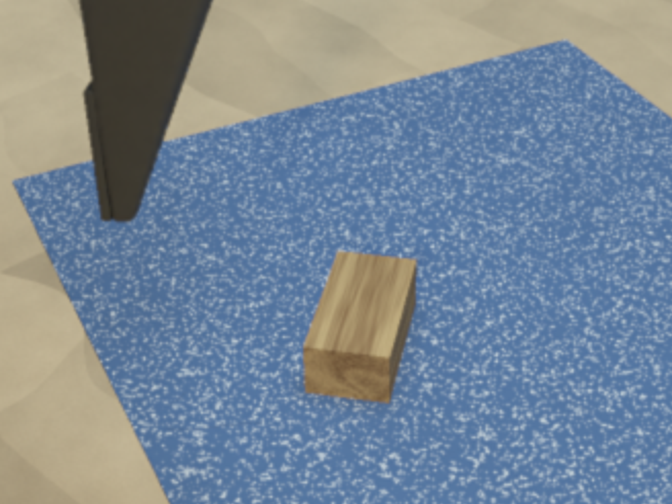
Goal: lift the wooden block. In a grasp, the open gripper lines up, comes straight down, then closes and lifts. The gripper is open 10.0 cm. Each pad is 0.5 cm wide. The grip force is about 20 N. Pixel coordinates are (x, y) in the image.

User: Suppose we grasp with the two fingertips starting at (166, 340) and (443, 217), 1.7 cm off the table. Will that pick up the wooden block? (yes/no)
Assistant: no
